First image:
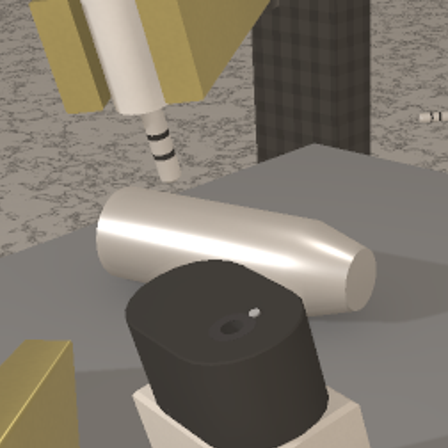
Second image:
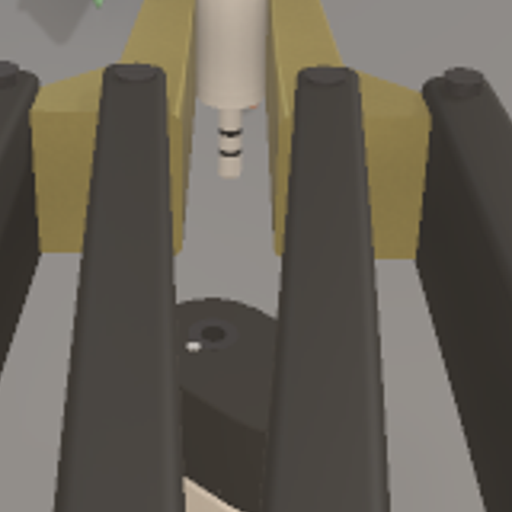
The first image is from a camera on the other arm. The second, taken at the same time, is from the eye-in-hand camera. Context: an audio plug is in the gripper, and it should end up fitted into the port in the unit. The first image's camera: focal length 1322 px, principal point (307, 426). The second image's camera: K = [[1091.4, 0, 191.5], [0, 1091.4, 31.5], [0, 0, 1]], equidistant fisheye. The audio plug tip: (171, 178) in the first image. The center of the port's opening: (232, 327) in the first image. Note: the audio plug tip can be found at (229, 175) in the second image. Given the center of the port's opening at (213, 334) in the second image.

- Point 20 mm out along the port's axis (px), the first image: (201, 228)
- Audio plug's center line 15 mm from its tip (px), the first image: (145, 93)
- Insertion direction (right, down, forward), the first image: [0.22, 0.78, 0.59]
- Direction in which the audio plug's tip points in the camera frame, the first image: [0.21, 0.76, 0.61]
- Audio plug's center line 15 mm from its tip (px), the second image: (230, 88)
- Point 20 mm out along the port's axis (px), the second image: (217, 236)
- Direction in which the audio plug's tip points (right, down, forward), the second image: [0.00, 0.93, 0.36]
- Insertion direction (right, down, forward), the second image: [-0.02, 0.92, 0.38]
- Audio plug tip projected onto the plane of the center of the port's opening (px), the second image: (222, 328)
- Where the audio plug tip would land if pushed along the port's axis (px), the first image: (221, 333)
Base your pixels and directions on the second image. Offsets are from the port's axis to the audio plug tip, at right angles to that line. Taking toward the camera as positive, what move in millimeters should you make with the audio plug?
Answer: 2 mm
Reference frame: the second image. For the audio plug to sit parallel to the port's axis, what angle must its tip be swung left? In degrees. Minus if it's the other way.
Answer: 1
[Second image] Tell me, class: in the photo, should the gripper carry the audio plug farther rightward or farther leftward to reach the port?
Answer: It should carry it farther leftward.
